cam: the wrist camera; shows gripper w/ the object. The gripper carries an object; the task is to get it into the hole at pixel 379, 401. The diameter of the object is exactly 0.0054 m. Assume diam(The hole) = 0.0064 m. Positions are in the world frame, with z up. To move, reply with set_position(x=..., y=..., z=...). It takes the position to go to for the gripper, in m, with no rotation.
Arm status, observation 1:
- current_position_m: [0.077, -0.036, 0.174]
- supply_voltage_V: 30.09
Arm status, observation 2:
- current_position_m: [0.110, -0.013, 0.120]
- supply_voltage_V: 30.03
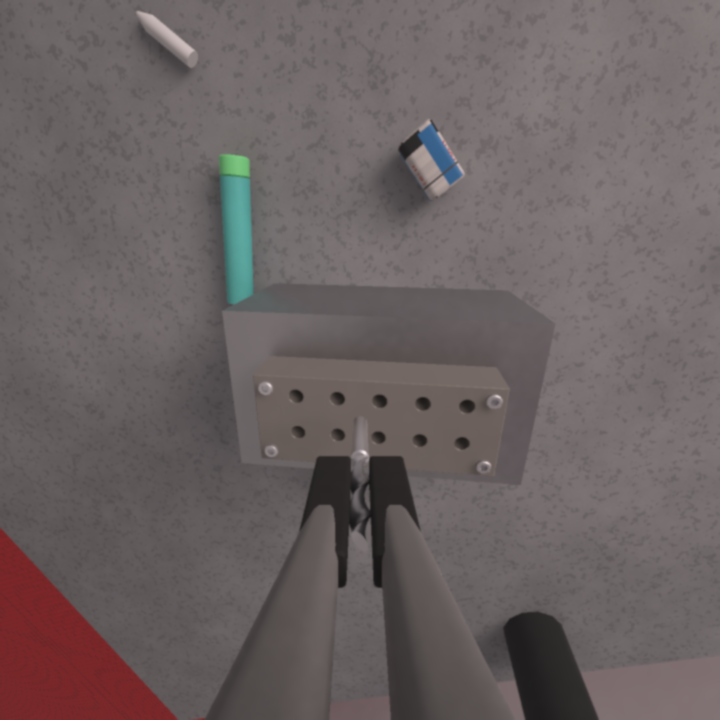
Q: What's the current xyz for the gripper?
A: [0.110, -0.013, 0.120]
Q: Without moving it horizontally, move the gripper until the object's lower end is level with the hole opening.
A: set_position(x=0.110, y=-0.013, z=0.103)
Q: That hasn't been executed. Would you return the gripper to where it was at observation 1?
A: set_position(x=0.077, y=-0.036, z=0.174)
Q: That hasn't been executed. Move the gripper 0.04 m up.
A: set_position(x=0.110, y=-0.013, z=0.160)
